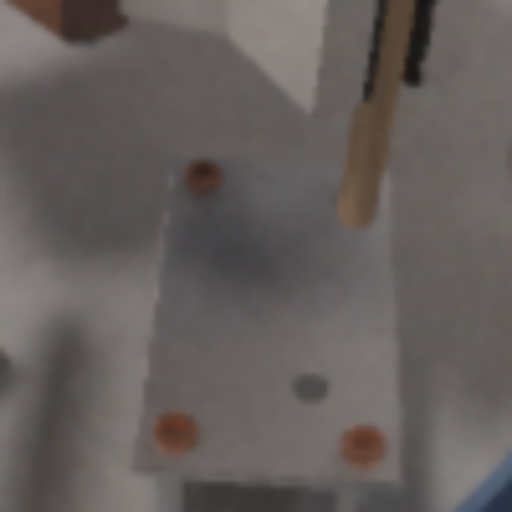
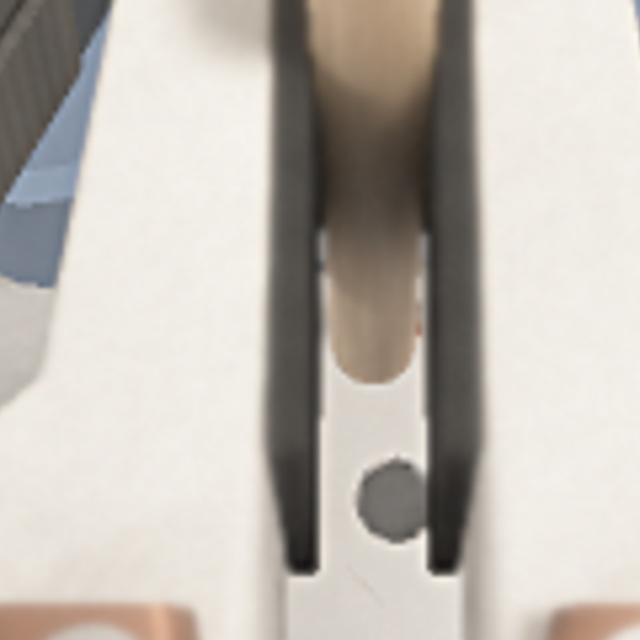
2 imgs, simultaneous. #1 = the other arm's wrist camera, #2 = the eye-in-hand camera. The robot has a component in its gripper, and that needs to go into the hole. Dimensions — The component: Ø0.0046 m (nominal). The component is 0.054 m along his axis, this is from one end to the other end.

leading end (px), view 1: (356, 214)
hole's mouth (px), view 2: (396, 499)
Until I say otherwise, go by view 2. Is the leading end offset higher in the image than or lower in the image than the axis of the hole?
higher
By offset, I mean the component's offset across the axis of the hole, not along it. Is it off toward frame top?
Yes
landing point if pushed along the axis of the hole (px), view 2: (373, 485)
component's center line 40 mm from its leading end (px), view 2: (373, 56)
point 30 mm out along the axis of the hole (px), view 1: (335, 241)
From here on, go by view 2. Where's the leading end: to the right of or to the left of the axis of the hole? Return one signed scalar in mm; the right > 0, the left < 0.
-1.6
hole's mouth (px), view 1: (311, 386)
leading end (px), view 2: (373, 342)
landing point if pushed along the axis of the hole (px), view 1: (324, 387)
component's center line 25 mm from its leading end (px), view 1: (385, 46)
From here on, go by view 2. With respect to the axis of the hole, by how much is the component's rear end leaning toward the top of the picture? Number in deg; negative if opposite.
0
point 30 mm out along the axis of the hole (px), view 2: (401, 384)
